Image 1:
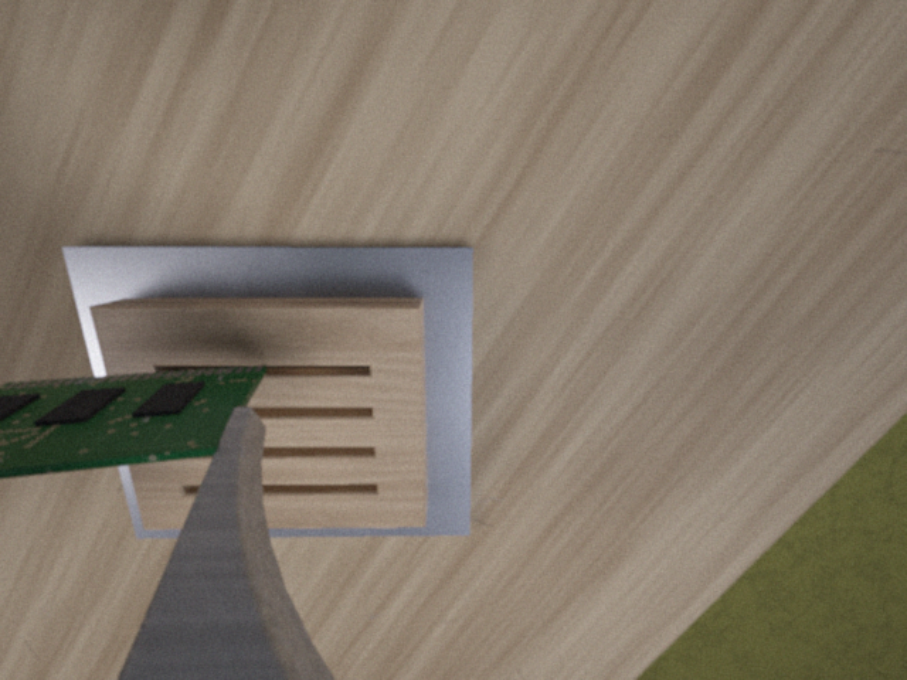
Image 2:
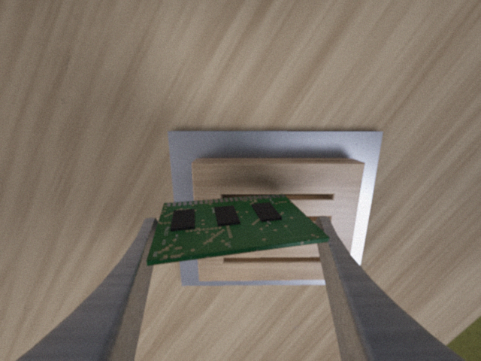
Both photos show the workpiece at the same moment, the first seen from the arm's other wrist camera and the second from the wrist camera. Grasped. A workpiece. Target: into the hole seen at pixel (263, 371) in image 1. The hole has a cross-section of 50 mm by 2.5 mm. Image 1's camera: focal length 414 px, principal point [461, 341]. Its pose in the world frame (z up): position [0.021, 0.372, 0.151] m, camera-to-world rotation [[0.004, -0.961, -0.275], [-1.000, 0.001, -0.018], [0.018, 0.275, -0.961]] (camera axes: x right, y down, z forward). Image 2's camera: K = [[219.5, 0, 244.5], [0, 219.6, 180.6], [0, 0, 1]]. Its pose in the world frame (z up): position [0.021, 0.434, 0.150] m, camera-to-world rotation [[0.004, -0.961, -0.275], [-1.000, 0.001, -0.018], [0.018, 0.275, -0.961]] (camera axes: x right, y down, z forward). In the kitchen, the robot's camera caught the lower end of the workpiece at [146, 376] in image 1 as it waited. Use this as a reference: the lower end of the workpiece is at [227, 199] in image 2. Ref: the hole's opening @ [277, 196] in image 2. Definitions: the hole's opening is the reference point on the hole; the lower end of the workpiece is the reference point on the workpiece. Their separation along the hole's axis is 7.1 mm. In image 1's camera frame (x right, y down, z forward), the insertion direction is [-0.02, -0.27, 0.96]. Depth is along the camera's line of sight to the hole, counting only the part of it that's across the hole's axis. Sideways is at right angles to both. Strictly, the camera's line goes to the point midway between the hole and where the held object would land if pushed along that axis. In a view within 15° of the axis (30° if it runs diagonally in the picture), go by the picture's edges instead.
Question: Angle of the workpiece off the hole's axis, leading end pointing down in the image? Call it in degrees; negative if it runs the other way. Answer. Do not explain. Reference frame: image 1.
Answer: -7.8

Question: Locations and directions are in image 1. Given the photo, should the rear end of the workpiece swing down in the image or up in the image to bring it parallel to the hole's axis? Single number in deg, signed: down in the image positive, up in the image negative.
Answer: -7.8

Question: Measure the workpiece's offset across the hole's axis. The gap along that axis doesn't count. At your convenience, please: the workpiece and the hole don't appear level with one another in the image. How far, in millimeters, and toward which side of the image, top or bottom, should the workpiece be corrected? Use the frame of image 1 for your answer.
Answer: Toward the bottom, 12.6 mm

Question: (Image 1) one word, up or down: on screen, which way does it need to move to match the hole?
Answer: down

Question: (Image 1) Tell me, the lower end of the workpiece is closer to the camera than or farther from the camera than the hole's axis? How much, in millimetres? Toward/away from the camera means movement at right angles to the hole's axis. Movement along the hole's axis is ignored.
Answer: Farther, 18.4 mm

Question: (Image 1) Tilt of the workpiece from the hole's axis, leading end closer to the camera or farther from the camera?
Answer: Farther

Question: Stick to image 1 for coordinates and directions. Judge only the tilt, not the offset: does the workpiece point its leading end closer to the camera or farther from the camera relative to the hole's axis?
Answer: Farther

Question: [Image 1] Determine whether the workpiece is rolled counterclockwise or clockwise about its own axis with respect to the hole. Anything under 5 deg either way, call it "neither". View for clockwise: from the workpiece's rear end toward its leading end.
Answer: neither
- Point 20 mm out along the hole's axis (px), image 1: [217, 407]
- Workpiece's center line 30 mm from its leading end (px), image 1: [49, 452]
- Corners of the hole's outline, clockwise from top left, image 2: [221, 194], [333, 194], [333, 199], [221, 199]
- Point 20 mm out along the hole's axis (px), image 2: [286, 216]
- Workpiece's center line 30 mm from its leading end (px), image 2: [242, 239]
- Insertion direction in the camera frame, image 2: [-0.02, -0.27, 0.96]
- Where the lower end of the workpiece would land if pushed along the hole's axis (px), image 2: [228, 193]
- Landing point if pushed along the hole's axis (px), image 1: [167, 365]

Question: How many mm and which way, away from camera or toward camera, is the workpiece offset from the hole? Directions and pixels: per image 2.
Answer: 5.0 mm toward the camera.
